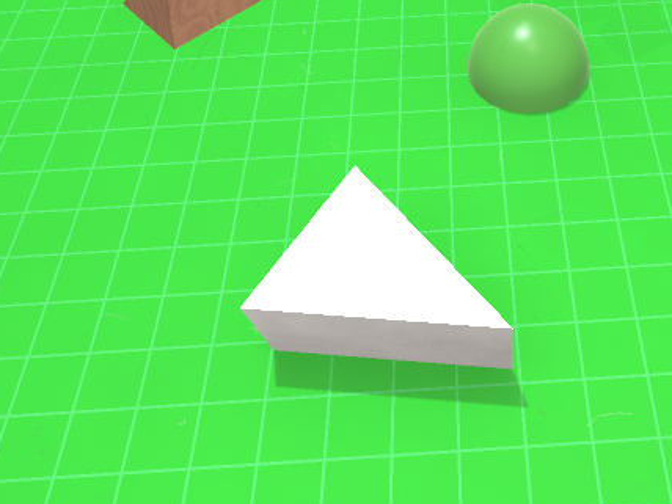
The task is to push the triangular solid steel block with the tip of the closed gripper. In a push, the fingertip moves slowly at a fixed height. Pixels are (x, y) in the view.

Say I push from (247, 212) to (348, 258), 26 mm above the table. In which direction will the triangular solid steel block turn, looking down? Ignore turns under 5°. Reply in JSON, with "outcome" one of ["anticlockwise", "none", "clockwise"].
{"outcome": "none"}
